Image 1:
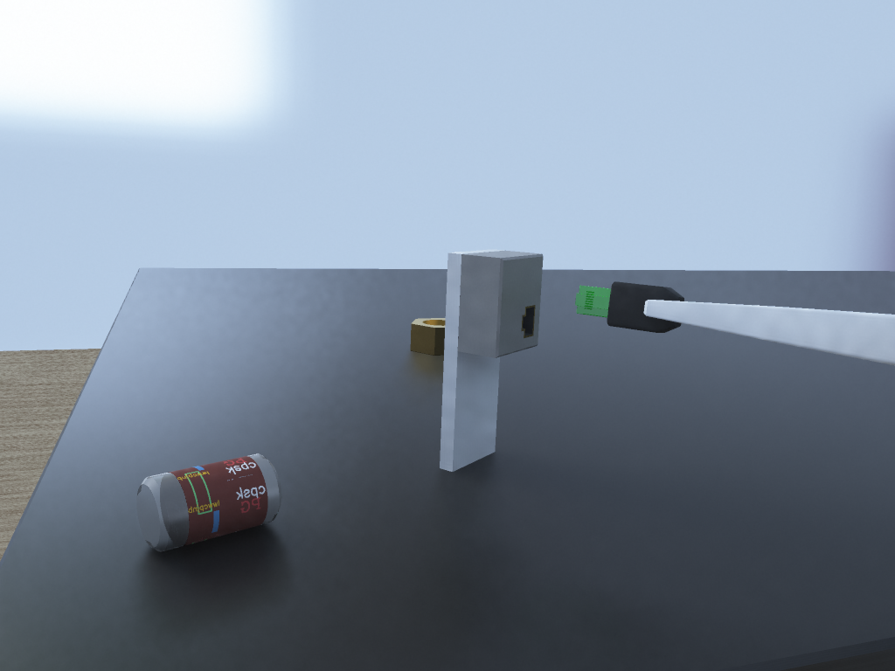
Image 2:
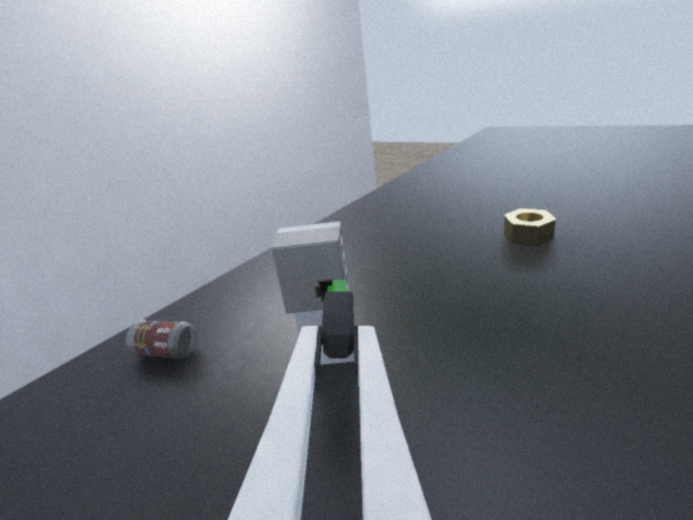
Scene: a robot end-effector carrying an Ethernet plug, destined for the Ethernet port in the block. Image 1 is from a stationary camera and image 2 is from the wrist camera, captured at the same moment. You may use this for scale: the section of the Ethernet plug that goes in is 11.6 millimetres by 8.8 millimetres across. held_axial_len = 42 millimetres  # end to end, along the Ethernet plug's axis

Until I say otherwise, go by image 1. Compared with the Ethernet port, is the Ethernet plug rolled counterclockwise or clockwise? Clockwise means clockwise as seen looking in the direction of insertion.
Clockwise

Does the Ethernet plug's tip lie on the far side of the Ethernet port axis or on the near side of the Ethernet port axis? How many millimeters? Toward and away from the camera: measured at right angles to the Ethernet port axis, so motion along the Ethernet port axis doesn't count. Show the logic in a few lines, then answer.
Image 1: tip at (581, 299), Ethernet port at (529, 321)
Image 2: tip at (339, 290), Ethernet port at (327, 290)
Let g be the gap along the axis, d the offset away from image 1's camera, and s the offset downward in image 1
s ≈ -12.0 mm
In image 1 it looks 19.8 mm out along the axis: 0.88 g + 0.48 d + 0.01 s = 19.8
In image 2 it looks 5.8 mm across the axis (right is positive): 1.0 d + 0.06 s = 5.8
Solving: g = 19.1 mm, d = 6.5 mm
=> 6.5 mm to the far side

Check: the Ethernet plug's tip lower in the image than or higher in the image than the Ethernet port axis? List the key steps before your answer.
Tip at (581, 299), Ethernet port at (529, 321)
Gap along the axis ≈ 19.1 mm
Pushed straight in, it lands at (540, 294)
Its miss has a component of 28.3 px toward the top of the picture
Scale that way ≈ 2.35 px/mm
Offset = 28.3 / 2.35 = 12.0 mm
=> Higher
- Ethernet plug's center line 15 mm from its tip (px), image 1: (614, 303)
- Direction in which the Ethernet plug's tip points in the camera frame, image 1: [-0.82, -0.14, 0.56]
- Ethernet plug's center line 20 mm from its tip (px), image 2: (338, 314)
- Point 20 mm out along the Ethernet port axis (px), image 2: (325, 312)
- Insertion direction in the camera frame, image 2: [0.00, -0.43, 0.90]
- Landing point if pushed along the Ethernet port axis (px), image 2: (340, 271)

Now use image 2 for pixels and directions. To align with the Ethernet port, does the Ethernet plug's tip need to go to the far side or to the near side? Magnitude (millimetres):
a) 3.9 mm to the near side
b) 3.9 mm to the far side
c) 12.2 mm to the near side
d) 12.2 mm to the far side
d

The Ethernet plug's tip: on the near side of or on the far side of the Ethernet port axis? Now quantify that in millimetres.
12.2 mm to the near side

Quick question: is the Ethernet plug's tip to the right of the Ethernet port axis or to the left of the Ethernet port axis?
Right

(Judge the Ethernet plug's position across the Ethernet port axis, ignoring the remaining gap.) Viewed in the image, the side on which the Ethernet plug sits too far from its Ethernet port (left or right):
Right
